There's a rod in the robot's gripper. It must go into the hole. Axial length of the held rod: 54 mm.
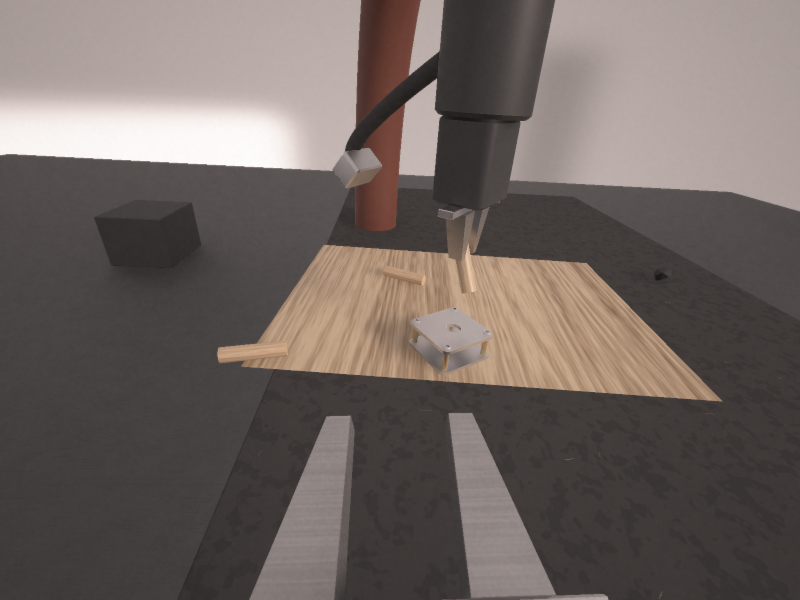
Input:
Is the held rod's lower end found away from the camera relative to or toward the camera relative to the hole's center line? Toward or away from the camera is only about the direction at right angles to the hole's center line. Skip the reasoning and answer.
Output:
away
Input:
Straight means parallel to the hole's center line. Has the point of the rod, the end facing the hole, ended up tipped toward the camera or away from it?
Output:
Toward the camera
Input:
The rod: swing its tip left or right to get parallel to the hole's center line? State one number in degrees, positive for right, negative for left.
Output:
-18.3
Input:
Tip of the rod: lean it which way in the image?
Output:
Left
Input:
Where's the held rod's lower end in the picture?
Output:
[468, 292]
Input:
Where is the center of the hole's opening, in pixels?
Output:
[453, 328]
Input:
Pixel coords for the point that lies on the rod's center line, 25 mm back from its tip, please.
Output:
[464, 264]
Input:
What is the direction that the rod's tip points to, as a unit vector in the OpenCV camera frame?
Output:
[0.18, 0.98, 0.04]
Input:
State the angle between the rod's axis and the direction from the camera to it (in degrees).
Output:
87.3°
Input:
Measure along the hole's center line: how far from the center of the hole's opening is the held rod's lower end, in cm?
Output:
3.26 cm
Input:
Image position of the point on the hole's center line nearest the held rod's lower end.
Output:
[457, 296]
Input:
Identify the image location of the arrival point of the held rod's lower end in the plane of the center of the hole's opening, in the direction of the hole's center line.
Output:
[464, 323]
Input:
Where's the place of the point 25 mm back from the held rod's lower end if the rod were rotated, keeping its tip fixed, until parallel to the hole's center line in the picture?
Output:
[473, 266]
